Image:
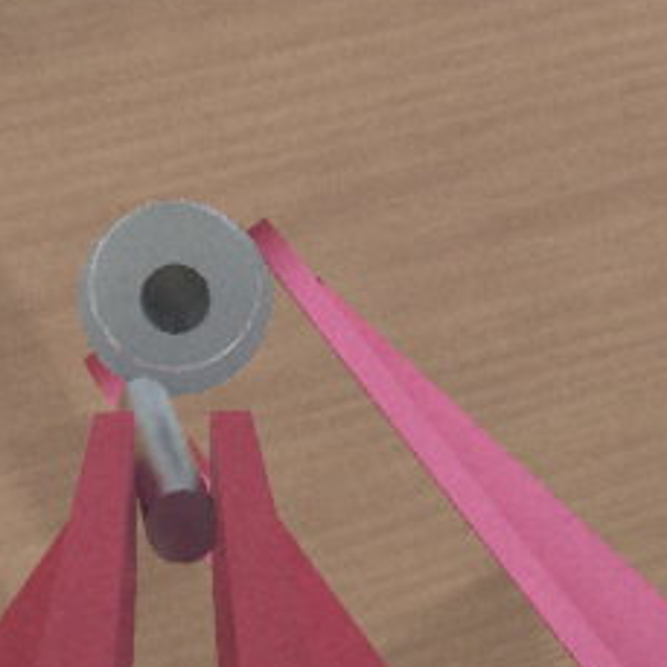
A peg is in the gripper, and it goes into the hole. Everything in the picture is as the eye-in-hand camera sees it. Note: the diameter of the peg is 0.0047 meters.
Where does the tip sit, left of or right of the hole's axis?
left

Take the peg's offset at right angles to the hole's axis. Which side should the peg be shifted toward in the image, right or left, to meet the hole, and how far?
Right, 2.9 mm

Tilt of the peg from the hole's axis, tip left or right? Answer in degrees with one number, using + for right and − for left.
-3.9

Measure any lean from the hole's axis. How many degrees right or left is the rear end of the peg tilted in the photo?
3.9° right.

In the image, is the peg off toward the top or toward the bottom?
Bottom

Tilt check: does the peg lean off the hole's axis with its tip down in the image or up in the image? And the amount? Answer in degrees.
up, 2.0°

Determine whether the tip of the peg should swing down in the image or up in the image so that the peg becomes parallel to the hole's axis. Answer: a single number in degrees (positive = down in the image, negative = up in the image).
2.0
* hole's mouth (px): [175, 299]
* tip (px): [143, 403]
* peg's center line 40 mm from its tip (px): [175, 502]
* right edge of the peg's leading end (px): [169, 403]
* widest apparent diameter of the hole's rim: 71 px
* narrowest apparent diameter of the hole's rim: 70 px
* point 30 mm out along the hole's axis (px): [176, 327]
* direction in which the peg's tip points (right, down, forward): [-0.08, -0.09, 0.99]
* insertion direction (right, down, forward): [-0.01, -0.05, 1.00]

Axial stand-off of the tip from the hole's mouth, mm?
Can't tell exactly when looking along the axis: roughly 0 to 7 mm. A look from the side would help.
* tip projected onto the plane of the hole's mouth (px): [143, 401]
